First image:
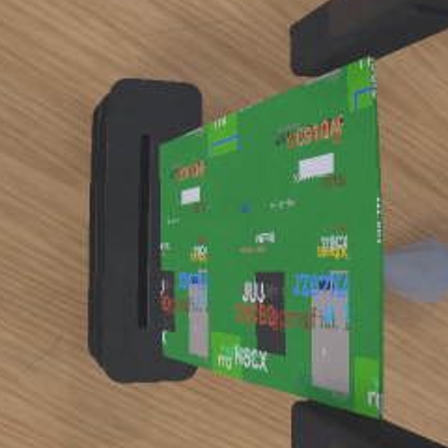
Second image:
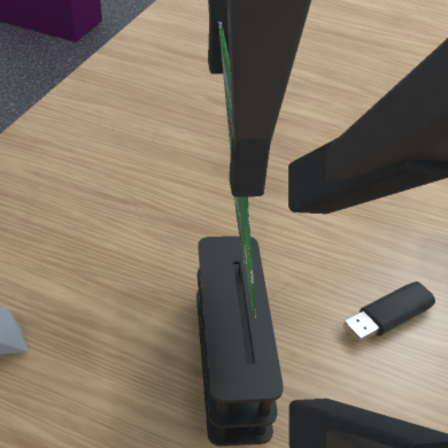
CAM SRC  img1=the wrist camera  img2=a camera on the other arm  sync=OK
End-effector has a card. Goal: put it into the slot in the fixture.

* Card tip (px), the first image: (162, 250)
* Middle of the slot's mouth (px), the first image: (144, 230)
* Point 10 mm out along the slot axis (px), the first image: (152, 230)
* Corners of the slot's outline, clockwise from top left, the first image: (142, 134), (151, 134), (147, 327), (138, 327)
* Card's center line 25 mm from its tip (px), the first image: (203, 247)
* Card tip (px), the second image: (245, 264)
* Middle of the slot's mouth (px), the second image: (243, 308)
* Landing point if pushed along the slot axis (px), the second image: (241, 299)
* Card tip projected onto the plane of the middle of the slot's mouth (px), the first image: (144, 249)
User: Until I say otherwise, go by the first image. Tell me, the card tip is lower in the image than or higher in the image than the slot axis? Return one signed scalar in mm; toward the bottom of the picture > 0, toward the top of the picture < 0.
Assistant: +5.3
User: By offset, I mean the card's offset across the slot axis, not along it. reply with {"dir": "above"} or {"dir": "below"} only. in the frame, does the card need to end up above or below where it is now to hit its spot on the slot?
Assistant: {"dir": "above"}
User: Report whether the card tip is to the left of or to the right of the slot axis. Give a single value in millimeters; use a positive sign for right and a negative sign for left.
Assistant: +0.1
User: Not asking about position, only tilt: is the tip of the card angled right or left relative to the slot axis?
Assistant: Left
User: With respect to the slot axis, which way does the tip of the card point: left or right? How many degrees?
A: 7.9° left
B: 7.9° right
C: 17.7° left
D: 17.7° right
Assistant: A
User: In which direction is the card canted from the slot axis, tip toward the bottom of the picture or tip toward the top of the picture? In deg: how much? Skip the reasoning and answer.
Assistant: 2.2° down
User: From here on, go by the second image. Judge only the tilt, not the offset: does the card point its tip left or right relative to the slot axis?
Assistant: Right
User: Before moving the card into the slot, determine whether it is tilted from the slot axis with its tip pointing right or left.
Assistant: Right
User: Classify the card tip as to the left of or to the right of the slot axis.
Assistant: Left
